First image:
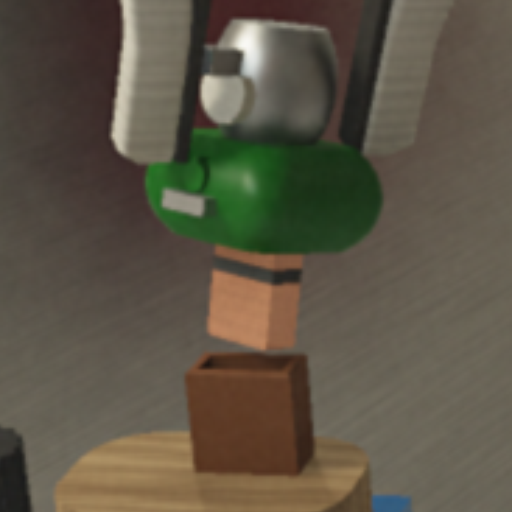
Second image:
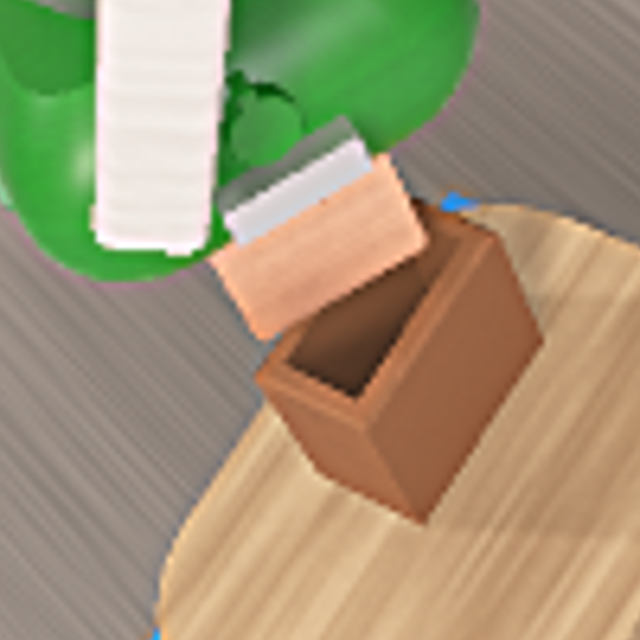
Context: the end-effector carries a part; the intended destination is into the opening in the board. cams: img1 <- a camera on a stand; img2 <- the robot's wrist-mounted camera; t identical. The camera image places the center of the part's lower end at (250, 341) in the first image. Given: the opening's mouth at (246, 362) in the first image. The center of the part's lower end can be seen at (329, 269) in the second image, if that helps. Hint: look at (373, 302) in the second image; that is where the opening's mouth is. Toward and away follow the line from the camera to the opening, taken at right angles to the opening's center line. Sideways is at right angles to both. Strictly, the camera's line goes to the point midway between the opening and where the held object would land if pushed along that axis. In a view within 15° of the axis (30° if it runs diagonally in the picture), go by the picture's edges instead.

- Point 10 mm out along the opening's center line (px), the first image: (239, 294)
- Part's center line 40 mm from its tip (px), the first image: (277, 52)
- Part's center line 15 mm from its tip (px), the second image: (238, 102)
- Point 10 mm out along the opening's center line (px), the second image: (329, 221)
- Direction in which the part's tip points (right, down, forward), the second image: [0.42, 0.55, 0.72]
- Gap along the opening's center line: 2.2 mm
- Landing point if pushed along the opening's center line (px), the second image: (339, 286)
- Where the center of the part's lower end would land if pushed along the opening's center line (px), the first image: (251, 356)
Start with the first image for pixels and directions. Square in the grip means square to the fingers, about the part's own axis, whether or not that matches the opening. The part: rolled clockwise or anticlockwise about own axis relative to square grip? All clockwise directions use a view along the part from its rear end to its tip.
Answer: Anticlockwise
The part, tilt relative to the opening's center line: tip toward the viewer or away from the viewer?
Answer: Toward
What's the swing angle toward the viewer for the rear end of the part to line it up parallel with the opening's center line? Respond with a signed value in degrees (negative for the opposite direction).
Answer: 8
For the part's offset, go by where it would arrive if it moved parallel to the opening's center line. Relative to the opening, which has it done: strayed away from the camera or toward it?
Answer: away
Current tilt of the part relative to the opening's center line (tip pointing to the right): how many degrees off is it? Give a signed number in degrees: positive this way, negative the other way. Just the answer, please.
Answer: -10
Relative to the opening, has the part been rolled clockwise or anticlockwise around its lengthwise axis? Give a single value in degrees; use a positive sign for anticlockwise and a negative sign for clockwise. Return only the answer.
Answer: -30
